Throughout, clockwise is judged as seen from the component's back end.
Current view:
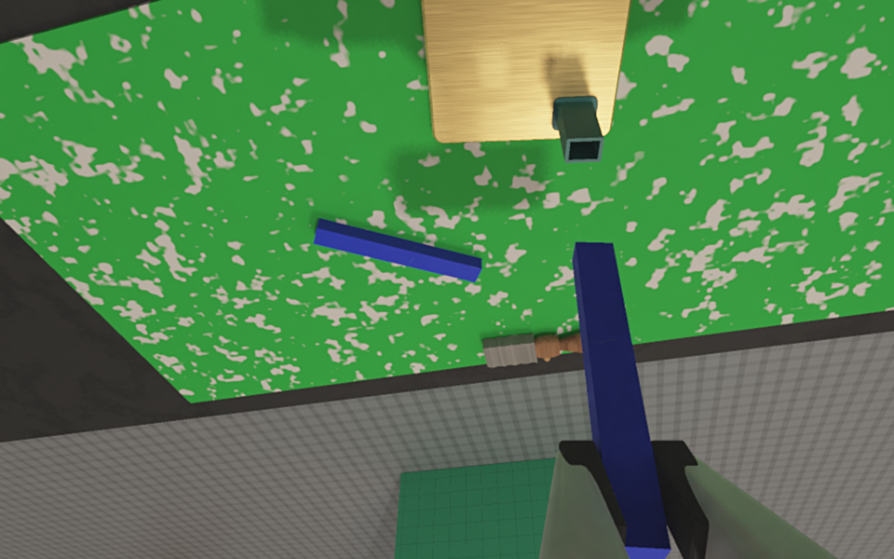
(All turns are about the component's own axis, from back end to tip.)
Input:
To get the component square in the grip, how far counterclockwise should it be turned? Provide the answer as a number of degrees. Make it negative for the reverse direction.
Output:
0
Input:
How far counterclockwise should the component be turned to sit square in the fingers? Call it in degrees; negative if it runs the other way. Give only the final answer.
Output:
0
